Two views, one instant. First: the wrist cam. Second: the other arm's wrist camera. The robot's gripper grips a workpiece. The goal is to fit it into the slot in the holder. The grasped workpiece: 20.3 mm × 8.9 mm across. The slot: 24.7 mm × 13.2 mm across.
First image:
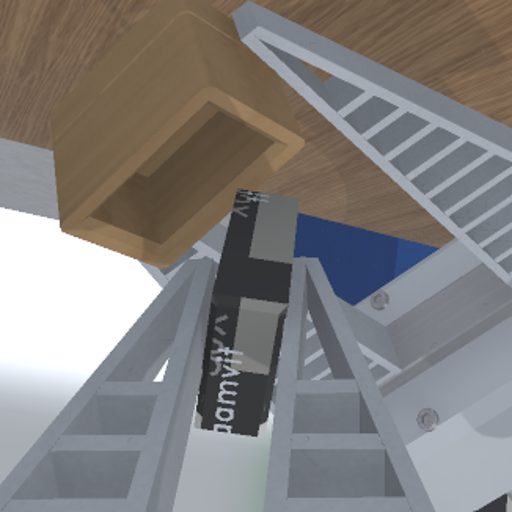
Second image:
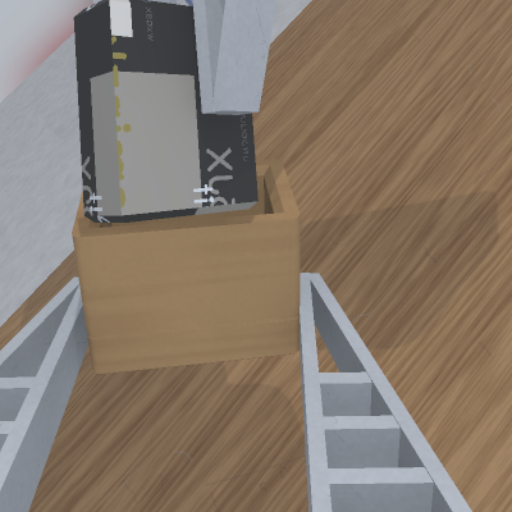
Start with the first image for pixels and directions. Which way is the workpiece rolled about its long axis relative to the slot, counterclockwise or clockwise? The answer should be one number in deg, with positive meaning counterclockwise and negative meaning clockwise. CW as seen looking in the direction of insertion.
36

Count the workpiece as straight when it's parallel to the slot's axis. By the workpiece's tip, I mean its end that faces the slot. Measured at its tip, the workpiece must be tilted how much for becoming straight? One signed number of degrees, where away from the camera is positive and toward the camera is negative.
-22°

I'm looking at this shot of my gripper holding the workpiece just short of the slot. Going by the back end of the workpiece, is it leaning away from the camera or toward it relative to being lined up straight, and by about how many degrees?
Toward the camera, 22°
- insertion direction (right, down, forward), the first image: [-0.30, -0.63, 0.72]
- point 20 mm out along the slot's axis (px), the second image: (177, 65)
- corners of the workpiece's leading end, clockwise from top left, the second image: (95, 222), (216, 209), (249, 208), (124, 222)
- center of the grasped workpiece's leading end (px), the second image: (175, 215)
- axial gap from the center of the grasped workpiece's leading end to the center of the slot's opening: 0.0049 m
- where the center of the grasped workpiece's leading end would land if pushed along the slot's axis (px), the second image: (178, 248)
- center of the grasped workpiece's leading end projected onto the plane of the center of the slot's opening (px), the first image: (251, 224)
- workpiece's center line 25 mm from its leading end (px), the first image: (239, 366)
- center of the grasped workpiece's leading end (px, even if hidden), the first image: (259, 250)

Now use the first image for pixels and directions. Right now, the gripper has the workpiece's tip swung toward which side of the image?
Right
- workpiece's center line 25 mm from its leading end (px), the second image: (163, 20)
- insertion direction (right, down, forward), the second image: [0.02, 0.92, 0.39]
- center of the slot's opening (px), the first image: (184, 185)

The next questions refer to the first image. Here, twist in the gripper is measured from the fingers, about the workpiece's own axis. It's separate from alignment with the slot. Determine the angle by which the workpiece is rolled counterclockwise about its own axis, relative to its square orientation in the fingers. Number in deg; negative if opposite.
-11
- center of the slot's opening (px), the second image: (186, 194)
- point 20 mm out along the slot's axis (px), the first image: (213, 302)

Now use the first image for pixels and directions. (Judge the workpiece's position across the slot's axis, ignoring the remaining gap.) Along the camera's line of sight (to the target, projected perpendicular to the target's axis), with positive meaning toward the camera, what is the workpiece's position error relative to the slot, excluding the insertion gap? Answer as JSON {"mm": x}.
{"mm": -12.8}

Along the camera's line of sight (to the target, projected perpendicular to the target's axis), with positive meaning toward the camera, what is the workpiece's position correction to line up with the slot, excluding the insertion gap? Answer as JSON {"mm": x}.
{"mm": 12.8}
